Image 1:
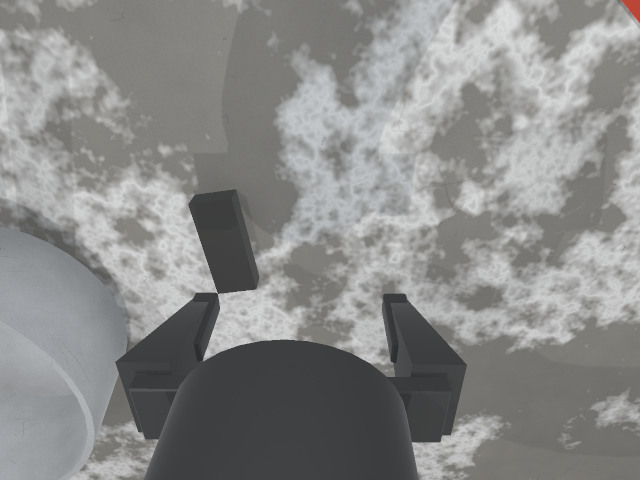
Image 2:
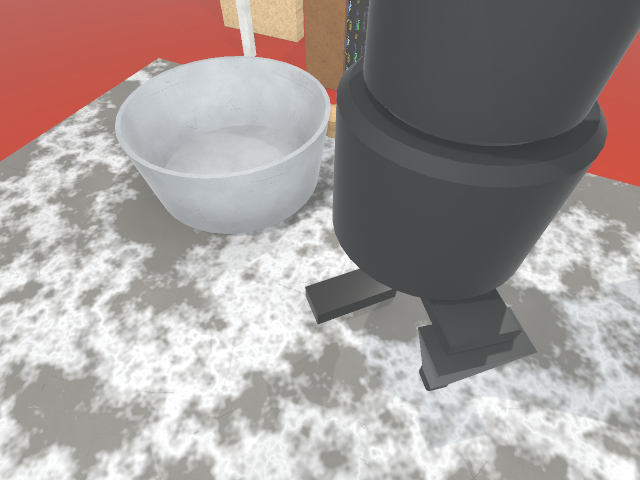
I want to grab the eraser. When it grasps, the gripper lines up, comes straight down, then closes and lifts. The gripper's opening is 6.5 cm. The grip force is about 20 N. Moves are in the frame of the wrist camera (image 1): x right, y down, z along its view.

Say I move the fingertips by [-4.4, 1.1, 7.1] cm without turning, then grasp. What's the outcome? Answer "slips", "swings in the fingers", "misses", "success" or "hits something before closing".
misses

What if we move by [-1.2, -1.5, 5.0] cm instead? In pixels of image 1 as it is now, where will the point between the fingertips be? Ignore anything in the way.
[281, 259]

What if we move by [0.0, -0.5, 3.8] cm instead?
[304, 280]
